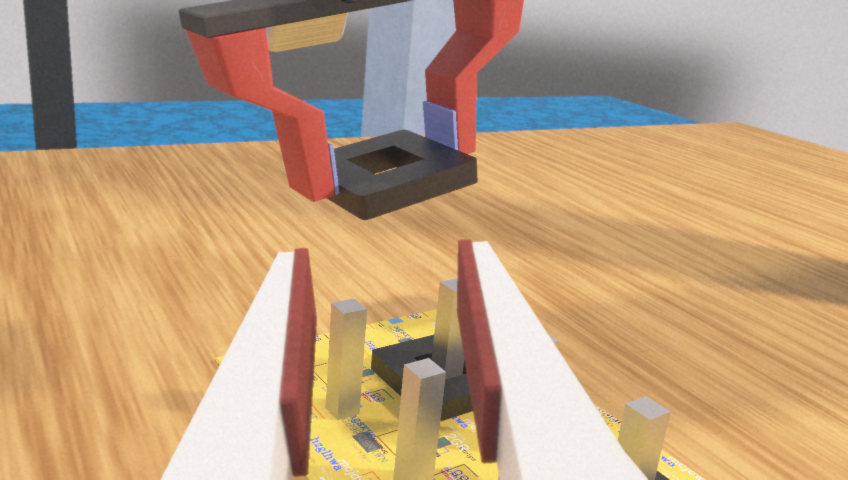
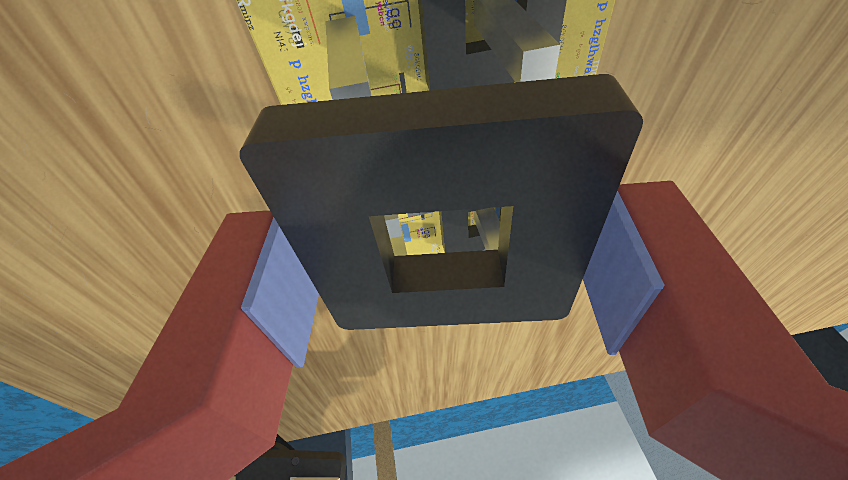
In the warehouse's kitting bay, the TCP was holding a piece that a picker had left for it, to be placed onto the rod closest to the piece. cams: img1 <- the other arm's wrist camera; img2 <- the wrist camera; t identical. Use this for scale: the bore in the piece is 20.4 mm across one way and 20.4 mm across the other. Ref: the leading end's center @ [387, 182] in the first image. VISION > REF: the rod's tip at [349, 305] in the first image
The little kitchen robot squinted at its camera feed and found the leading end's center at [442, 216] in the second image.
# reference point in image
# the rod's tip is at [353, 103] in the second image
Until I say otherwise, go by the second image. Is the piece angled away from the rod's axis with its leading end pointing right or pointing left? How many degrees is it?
11 deg right

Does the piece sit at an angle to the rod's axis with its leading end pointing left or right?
right

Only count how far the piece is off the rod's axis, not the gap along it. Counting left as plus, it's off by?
-13.0 mm

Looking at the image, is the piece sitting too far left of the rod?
No

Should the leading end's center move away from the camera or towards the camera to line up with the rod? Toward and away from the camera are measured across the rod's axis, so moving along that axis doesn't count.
away

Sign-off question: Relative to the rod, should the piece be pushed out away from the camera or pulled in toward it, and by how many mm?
Out away from the camera, 0.8 mm
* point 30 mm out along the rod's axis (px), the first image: [354, 229]
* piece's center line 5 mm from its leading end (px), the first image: [385, 169]
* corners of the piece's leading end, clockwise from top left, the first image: [298, 181], [406, 149], [480, 182], [363, 222]
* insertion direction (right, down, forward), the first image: [-0.09, 0.93, 0.35]
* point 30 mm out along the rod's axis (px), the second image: [363, 178]
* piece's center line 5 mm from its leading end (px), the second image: [443, 238]
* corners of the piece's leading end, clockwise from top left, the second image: [253, 106], [622, 70], [557, 284], [345, 295]
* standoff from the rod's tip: 46.0 mm
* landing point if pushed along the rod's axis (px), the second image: [402, 90]
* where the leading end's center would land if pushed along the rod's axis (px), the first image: [378, 298]

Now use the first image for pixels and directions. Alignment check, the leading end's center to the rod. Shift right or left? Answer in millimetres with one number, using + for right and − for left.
-10.5

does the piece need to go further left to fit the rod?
yes

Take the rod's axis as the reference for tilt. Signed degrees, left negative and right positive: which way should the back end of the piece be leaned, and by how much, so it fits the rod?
+10°

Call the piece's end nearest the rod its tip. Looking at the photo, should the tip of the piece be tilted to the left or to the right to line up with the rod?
To the left.
